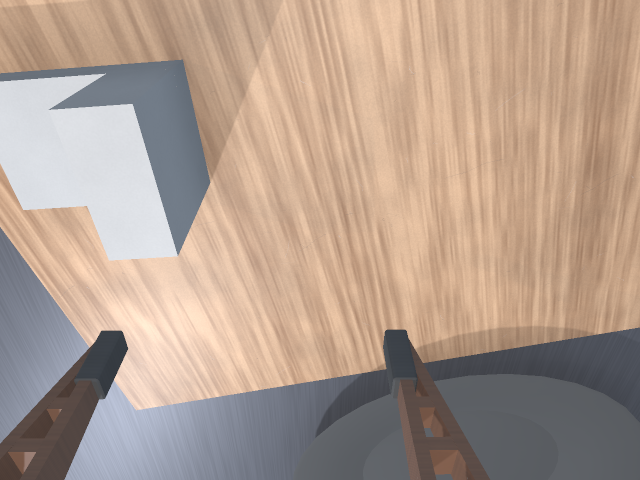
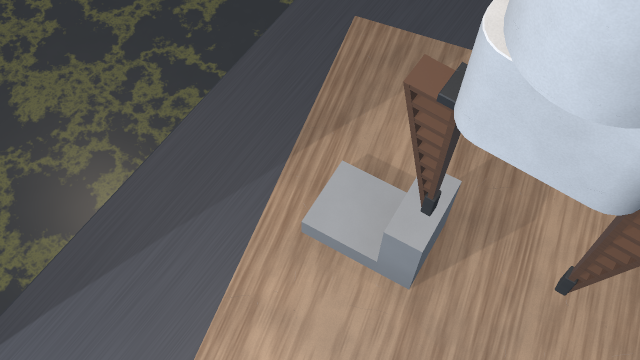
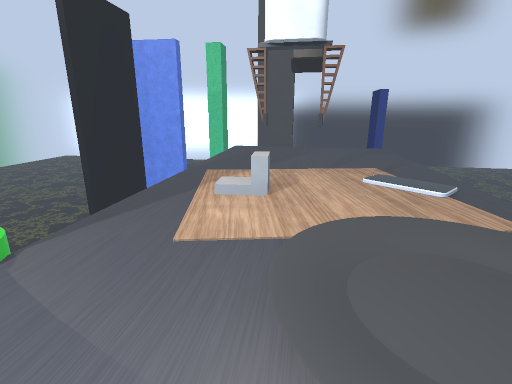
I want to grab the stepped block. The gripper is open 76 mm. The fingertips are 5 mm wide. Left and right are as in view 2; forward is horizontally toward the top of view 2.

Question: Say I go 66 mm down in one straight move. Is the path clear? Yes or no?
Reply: No
